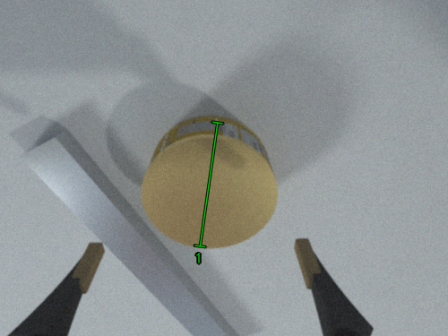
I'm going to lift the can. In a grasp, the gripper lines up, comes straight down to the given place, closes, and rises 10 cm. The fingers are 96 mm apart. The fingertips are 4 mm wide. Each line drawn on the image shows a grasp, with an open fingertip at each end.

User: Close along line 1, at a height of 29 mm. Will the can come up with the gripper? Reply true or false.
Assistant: true
